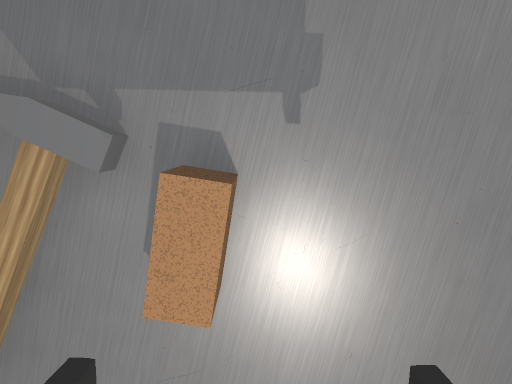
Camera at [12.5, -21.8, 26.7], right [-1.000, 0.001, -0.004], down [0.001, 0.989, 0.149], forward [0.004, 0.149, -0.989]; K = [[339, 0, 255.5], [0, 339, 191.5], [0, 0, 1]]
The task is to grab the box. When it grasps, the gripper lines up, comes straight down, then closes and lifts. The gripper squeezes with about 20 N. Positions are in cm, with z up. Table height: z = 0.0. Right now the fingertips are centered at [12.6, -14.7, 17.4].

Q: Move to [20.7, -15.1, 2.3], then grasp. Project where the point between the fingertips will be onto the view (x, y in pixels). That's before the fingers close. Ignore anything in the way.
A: [147, 232]

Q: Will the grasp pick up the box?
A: No
